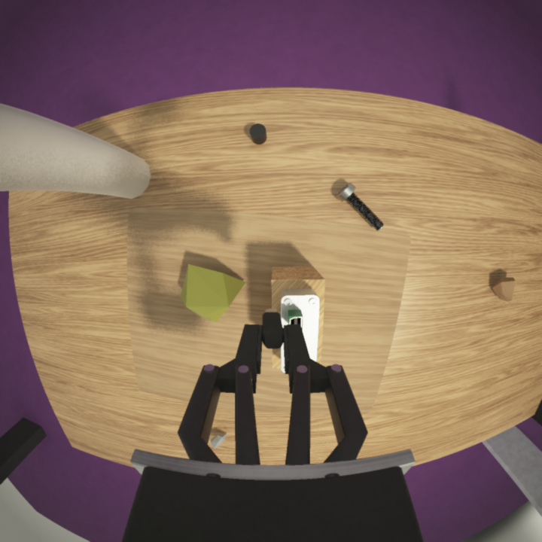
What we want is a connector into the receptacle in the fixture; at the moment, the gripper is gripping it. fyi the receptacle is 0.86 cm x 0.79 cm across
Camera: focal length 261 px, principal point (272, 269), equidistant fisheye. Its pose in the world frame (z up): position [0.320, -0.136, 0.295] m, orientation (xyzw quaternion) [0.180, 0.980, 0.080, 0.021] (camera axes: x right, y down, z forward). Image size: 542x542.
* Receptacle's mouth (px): (295, 323)
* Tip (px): (270, 313)
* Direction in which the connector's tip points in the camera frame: [-0.04, -0.14, 0.99]
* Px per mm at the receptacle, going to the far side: 1.3
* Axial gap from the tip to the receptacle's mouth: 10 mm
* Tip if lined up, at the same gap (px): (296, 328)
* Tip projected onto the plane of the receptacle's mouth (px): (270, 309)

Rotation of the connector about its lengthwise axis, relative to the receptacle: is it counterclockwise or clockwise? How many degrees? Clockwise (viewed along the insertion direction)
1 deg clockwise

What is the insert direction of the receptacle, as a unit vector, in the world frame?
[0.00, 0.00, -1.00]

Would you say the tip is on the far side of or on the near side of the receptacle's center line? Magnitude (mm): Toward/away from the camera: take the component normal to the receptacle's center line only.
12 mm to the near side

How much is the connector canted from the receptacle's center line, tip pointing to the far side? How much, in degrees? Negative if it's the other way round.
1
